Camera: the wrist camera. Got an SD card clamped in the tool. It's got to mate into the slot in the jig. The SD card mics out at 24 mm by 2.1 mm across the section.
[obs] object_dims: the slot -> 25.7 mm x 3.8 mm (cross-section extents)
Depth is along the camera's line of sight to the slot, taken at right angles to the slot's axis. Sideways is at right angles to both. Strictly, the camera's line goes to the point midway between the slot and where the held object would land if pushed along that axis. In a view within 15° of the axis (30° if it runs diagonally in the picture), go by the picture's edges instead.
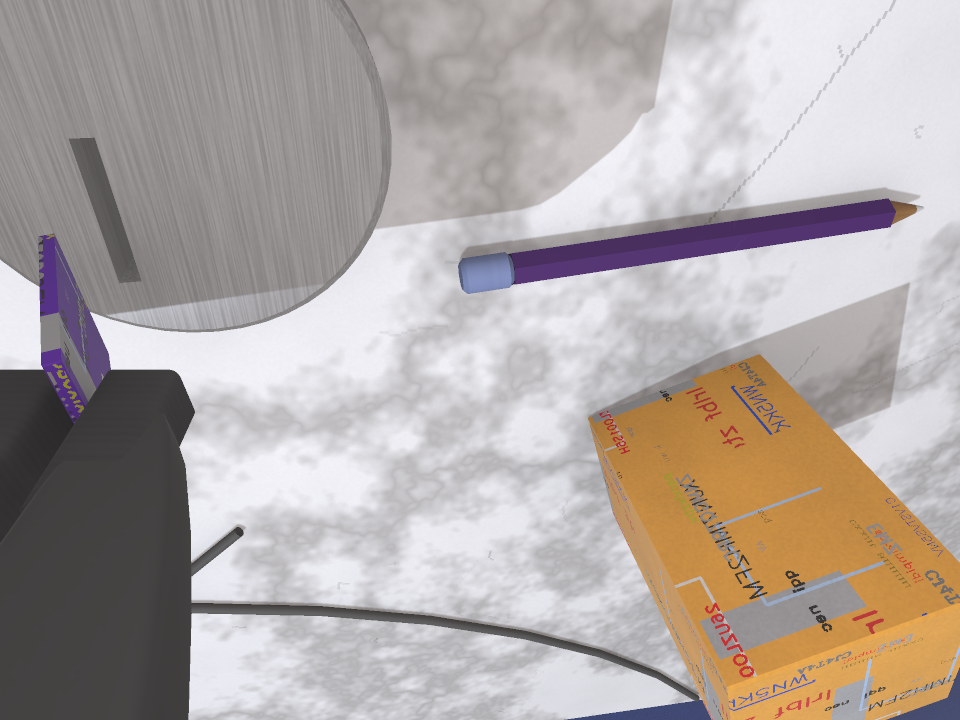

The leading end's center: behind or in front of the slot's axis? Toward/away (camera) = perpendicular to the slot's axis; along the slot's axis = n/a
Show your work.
Leading end at (76, 298), slot at (107, 215)
Gap along the axis ≈ 10.8 mm
Pushed straight in, it lands at (94, 268)
Its miss has a component of 53.2 px away from the viewer
Scale that way ≈ 5.06 px/mm
Offset = 53.2 / 5.06 = 10.5 mm
So: behind
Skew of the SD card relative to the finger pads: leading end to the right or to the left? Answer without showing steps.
left
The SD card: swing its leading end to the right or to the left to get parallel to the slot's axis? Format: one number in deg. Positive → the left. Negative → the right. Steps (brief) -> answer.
Leading end at (76, 298)
20 mm back along its center line: (83, 375)
If it were straight, that would be at (33, 372)
The difference has a component of 44.4 px to the right
At about 8.24 px/mm, that's 44.4 / 8.24 = 5.4 mm
Its back end leans asin(5.4 / 20) = 16° that way, so its leading end points to the left
So: -16
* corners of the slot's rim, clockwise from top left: (68, 138), (94, 137), (141, 281), (119, 283)
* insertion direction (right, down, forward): [-0.20, -0.58, 0.79]
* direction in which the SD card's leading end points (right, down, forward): [-0.46, -0.60, 0.65]
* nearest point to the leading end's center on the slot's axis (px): (90, 243)
